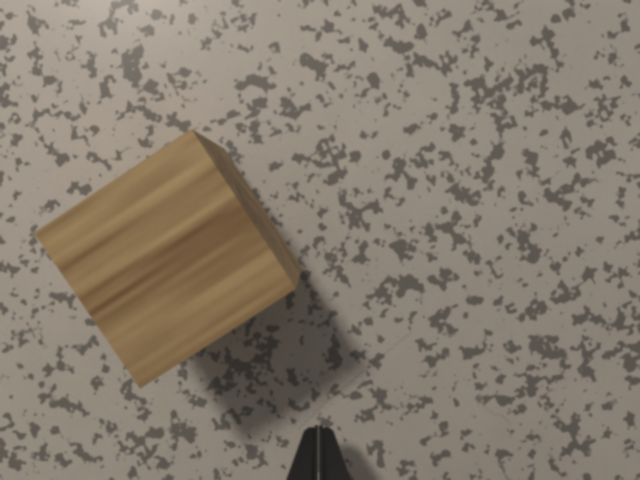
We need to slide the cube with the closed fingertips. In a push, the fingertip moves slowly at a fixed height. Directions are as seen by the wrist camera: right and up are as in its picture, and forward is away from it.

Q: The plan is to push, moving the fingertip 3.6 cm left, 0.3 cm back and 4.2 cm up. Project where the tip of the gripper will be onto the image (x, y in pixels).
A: (175, 272)

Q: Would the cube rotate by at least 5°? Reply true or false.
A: true
